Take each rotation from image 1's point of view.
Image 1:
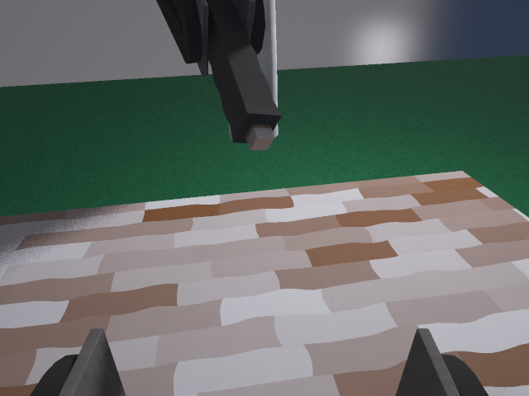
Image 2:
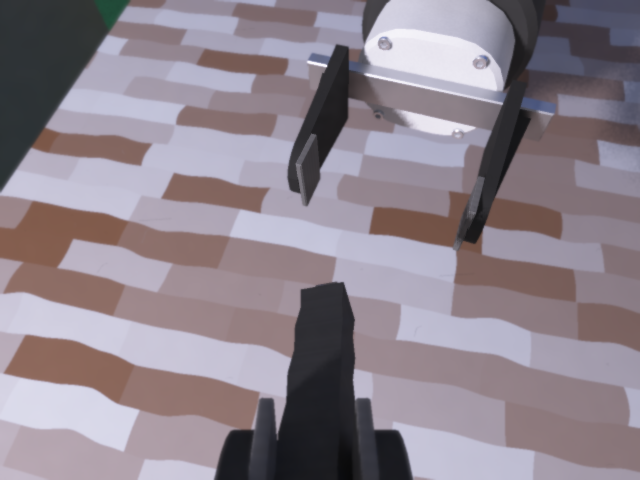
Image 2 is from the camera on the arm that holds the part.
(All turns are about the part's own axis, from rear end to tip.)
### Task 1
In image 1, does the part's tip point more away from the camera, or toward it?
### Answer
Toward
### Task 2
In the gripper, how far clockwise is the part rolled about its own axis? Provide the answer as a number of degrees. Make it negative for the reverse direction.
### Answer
15
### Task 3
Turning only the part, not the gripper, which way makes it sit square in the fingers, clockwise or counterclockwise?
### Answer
Counterclockwise
